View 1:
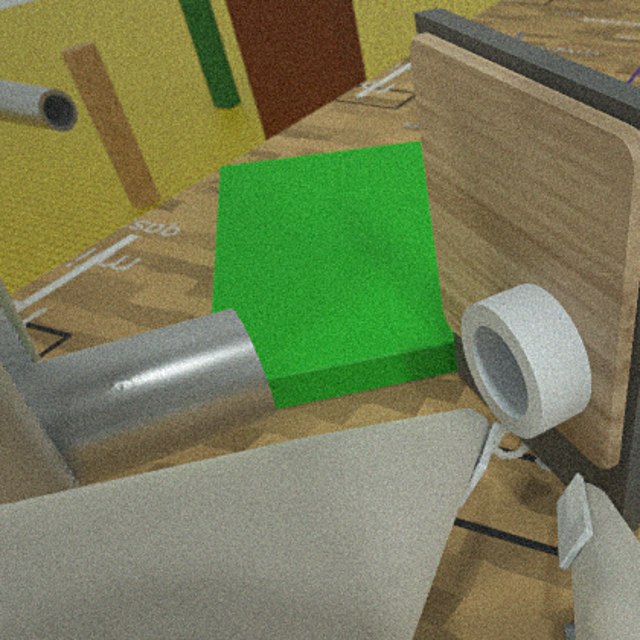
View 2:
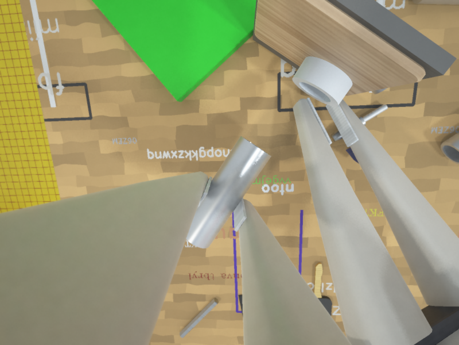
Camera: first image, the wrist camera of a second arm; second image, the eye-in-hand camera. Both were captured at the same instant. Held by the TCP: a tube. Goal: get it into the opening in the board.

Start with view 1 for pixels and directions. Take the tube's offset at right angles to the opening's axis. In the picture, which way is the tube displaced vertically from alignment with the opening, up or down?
Up
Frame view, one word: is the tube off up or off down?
up
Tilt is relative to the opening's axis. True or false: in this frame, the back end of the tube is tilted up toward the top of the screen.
True
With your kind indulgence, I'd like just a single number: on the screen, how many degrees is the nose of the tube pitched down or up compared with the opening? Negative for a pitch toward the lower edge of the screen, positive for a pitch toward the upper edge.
-3°
